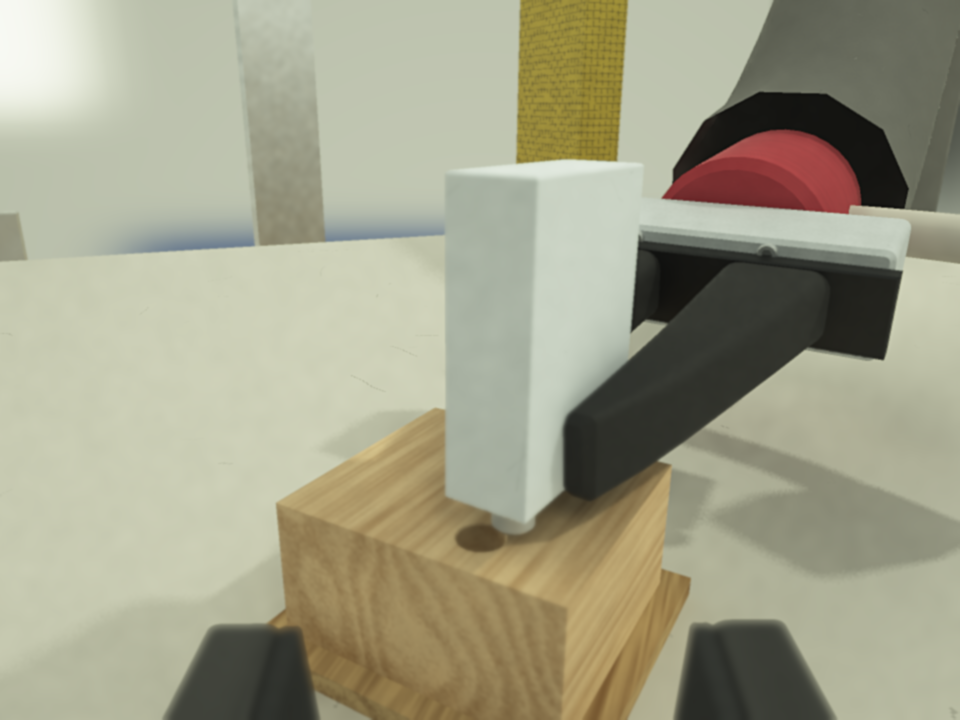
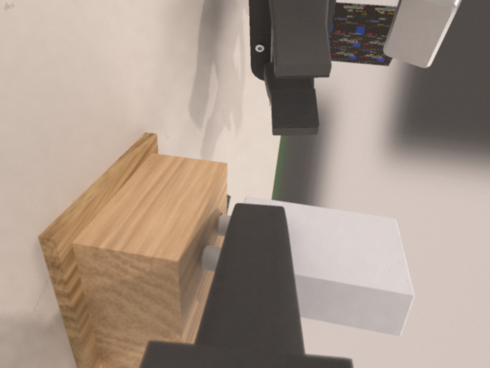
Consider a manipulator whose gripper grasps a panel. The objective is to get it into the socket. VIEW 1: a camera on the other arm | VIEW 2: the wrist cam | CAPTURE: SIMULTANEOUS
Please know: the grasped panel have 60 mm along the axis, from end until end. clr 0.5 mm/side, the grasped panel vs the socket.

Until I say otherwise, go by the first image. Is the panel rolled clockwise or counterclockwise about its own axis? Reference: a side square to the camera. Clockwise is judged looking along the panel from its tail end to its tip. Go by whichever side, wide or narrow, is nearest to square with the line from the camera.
Clockwise
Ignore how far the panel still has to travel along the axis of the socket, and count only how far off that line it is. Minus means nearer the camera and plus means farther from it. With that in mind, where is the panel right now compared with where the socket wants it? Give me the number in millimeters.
+2.9 mm
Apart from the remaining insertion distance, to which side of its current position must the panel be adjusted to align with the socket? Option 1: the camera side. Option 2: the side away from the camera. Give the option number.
1
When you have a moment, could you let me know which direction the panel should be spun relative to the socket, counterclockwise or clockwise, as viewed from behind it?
Counterclockwise
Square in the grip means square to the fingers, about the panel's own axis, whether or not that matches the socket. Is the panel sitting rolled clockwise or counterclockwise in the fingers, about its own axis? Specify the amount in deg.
0°
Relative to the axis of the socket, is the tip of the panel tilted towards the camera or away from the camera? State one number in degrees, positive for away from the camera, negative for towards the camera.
0
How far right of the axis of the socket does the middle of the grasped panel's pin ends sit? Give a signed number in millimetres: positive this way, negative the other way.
5.8
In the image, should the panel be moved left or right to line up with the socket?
Left
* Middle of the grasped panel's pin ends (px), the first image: (539, 502)
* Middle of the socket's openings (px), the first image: (506, 512)
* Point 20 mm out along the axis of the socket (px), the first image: (508, 410)
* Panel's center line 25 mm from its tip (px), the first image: (544, 374)
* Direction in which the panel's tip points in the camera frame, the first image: [-0.01, 0.95, 0.32]
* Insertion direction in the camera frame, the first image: [-0.01, 0.94, 0.33]
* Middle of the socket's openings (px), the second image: (214, 239)
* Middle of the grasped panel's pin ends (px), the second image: (211, 239)
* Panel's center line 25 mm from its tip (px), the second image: (286, 252)
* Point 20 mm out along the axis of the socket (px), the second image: (270, 248)
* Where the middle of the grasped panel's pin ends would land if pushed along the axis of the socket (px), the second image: (209, 239)
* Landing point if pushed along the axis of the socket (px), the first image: (538, 505)
